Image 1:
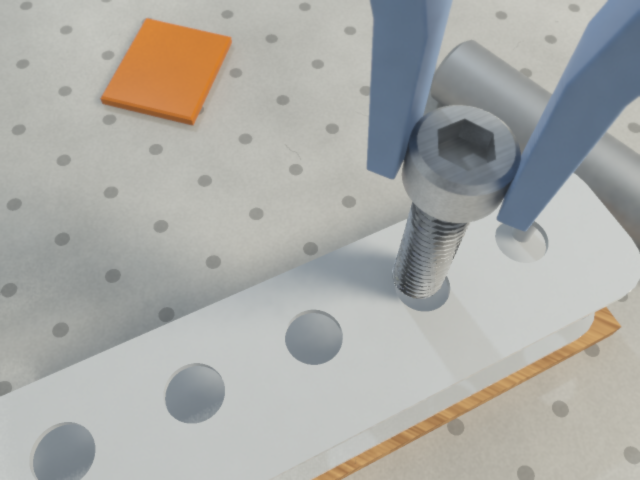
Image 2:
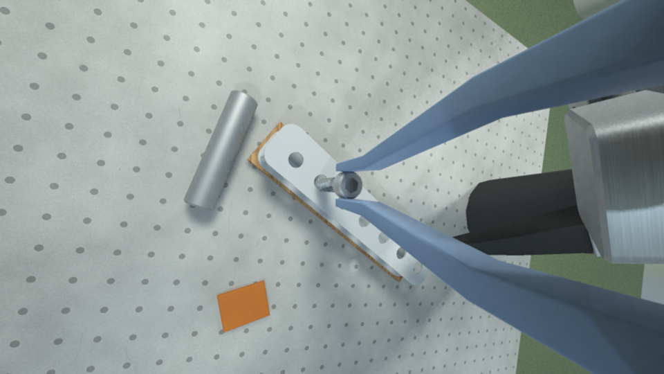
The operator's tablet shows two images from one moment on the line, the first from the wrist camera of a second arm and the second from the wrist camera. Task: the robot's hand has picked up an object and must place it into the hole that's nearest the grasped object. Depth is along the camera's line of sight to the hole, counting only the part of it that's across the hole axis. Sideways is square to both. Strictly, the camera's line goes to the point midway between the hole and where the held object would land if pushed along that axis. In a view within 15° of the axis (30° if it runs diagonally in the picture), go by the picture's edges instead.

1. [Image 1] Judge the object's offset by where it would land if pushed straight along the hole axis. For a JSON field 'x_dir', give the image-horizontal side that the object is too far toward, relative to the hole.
left
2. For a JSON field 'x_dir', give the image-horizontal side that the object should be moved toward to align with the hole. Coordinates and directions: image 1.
right
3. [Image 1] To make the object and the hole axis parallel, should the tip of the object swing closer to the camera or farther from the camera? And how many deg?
0.0 degrees
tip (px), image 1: (417, 276)
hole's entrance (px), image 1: (422, 285)
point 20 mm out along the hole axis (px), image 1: (442, 235)
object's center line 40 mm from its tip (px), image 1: (463, 153)
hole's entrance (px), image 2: (321, 182)
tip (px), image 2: (321, 184)
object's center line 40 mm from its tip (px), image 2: (349, 185)
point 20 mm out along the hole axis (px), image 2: (333, 182)
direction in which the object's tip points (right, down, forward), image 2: [-0.43, -0.02, 0.90]
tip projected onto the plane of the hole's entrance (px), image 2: (320, 184)
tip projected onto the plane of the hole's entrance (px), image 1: (415, 281)
